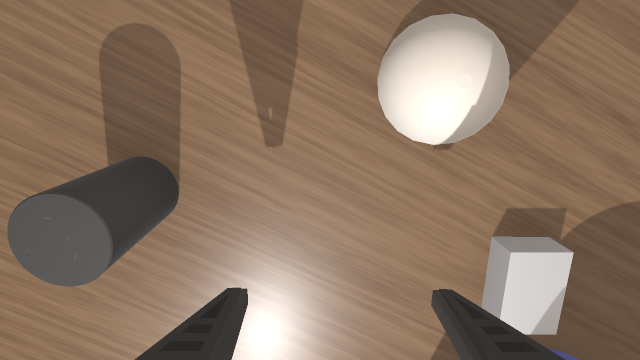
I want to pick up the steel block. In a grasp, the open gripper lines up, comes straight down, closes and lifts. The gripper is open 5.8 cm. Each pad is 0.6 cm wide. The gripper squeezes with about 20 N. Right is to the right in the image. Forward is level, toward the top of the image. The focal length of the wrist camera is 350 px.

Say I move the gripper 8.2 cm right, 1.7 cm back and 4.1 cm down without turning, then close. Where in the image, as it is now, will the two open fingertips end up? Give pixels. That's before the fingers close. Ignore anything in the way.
[451, 274] and [579, 275]

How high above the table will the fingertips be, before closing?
0.5 cm

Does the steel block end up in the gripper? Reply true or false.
true

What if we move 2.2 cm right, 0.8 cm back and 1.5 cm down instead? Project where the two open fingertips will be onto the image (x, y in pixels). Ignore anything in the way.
[317, 290] and [476, 291]

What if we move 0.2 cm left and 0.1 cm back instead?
[242, 297] and [425, 298]
